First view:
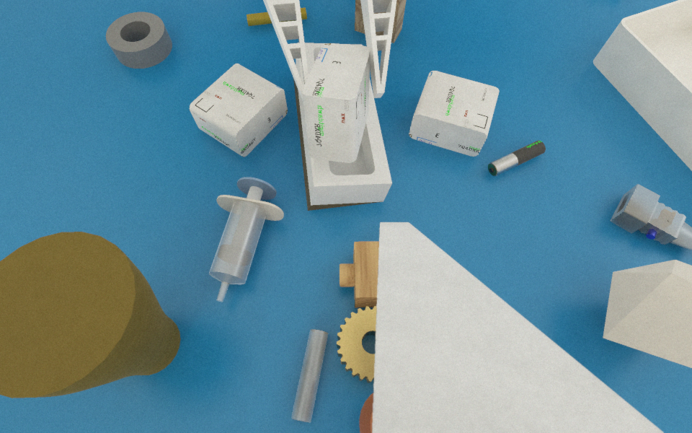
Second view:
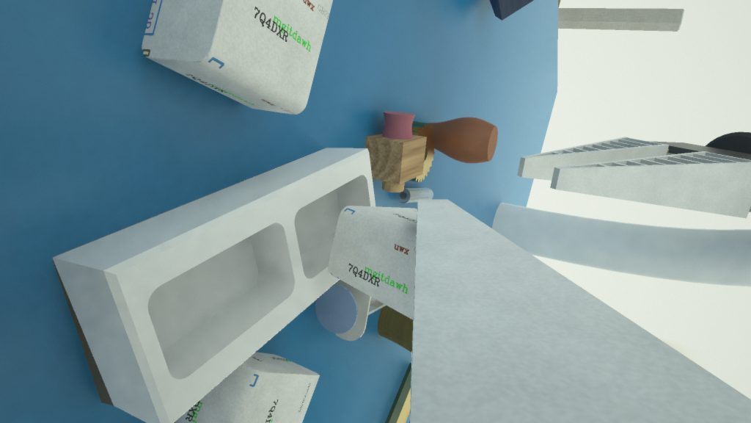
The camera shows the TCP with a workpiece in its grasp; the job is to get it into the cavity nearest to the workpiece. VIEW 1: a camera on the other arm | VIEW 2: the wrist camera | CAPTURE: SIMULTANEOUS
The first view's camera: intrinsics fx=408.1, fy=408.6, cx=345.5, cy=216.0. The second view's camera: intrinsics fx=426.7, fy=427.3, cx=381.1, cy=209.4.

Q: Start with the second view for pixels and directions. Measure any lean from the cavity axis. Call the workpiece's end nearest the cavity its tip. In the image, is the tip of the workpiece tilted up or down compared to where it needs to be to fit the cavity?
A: up
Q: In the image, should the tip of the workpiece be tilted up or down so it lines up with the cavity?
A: down
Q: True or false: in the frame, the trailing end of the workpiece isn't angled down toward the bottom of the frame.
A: False
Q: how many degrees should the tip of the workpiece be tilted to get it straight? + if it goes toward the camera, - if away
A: +9°
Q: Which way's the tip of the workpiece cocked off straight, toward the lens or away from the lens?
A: Away
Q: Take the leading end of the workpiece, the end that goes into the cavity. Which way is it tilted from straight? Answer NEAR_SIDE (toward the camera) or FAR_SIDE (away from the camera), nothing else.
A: FAR_SIDE
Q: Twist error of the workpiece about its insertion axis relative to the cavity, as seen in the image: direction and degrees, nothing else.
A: clockwise 20°
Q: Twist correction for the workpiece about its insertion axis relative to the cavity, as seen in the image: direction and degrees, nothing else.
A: counterclockwise 20°
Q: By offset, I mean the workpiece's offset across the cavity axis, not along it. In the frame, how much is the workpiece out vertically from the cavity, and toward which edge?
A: 5.0 mm, toward the bottom edge
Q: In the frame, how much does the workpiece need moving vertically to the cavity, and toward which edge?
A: 5.0 mm, toward the top edge
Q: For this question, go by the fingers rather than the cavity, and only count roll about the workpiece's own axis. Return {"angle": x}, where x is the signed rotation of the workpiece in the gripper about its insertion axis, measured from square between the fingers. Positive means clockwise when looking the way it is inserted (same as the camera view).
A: {"angle": 20}
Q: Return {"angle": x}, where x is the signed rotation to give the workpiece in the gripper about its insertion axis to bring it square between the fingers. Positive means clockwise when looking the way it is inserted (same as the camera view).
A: {"angle": -20}
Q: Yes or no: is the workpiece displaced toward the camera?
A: No
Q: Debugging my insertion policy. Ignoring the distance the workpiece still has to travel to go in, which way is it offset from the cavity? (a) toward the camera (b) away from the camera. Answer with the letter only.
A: b
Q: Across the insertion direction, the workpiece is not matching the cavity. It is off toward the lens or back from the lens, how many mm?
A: Back from the lens, 8.1 mm.
